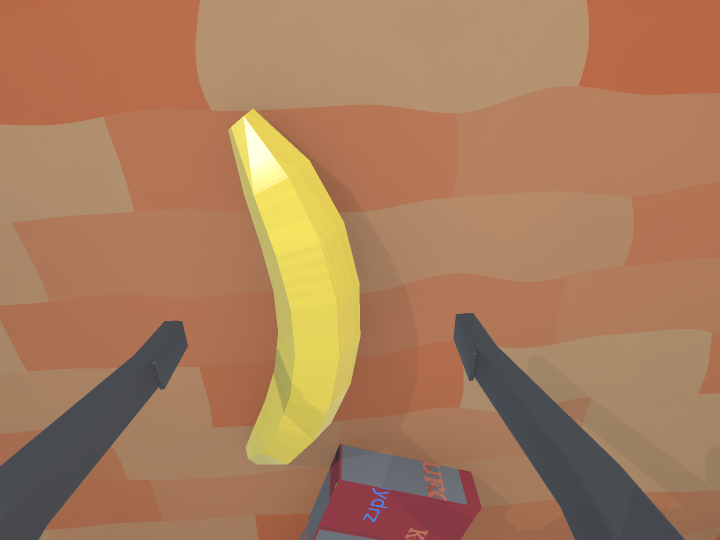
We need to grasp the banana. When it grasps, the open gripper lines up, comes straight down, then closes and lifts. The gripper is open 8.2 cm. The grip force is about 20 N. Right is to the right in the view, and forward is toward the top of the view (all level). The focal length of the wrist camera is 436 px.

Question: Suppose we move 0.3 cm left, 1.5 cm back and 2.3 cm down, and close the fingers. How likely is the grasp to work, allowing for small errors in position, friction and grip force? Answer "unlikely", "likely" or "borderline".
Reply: likely
